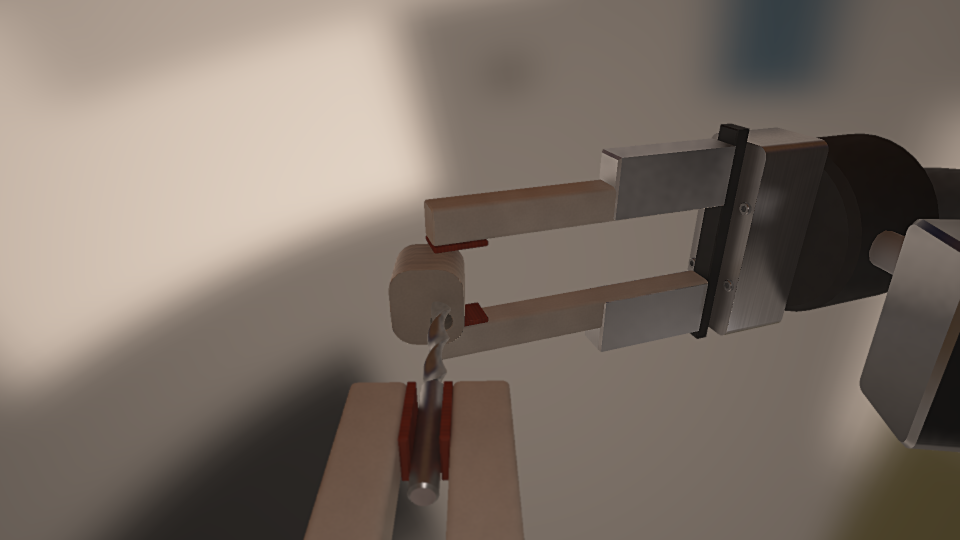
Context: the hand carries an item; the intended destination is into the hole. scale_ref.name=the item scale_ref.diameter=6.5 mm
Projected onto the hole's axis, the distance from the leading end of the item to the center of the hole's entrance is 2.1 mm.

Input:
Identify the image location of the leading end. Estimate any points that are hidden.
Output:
(441, 306)
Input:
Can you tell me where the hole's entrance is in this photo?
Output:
(441, 321)
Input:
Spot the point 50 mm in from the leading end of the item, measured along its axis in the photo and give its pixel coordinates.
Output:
(431, 411)
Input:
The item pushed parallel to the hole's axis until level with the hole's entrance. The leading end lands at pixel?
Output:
(441, 303)
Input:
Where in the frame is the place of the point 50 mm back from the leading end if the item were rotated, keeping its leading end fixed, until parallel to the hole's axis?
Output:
(431, 411)
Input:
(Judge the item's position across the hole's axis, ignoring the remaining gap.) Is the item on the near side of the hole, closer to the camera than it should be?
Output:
Yes
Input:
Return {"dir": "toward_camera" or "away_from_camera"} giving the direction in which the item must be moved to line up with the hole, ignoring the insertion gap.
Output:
{"dir": "away_from_camera"}
